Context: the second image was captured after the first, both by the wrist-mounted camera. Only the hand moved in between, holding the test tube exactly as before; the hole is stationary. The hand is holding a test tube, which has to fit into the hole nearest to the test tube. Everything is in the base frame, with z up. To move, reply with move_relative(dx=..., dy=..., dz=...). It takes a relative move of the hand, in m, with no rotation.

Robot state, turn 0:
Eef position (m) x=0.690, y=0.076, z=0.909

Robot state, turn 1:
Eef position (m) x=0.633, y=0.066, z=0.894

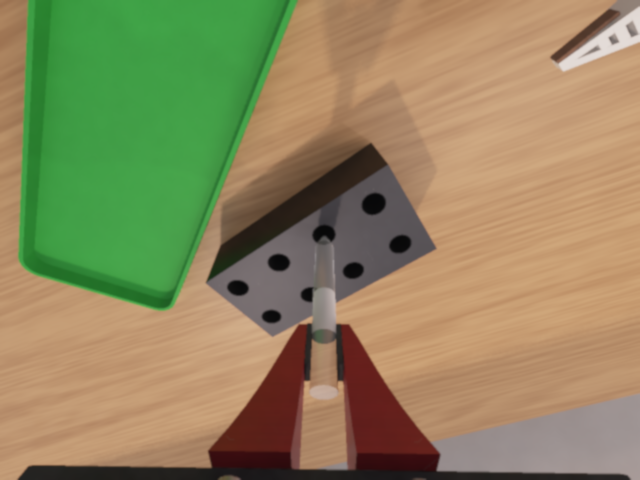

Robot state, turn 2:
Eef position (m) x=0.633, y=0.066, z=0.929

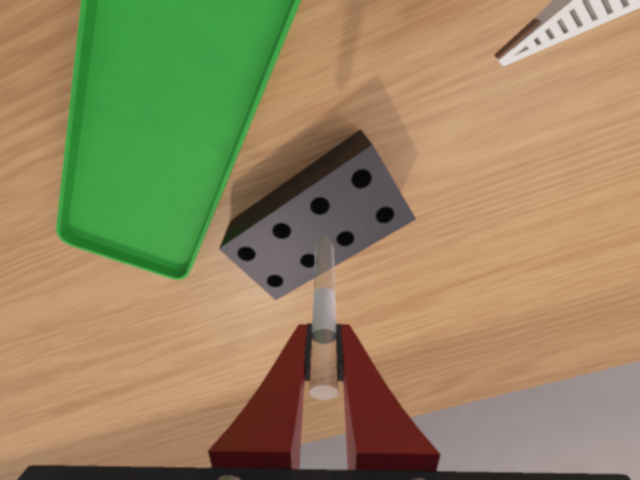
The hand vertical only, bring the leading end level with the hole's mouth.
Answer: move_relative(dx=0.000, dy=0.000, dz=-0.037)
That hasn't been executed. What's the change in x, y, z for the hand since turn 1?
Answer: x=0.000, y=0.000, z=0.035
